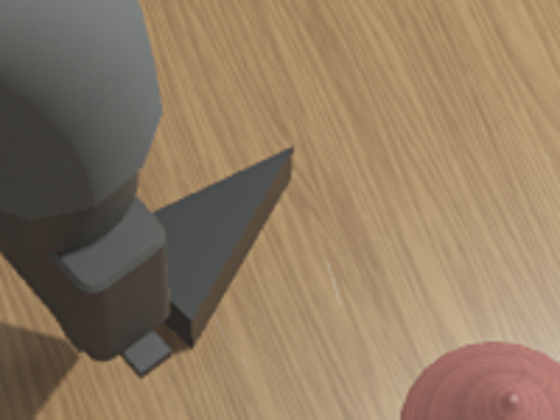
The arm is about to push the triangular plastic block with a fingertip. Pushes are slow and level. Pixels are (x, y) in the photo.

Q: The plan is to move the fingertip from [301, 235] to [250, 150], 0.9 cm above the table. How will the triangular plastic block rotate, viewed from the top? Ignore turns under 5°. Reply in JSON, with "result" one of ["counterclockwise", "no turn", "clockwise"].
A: {"result": "counterclockwise"}
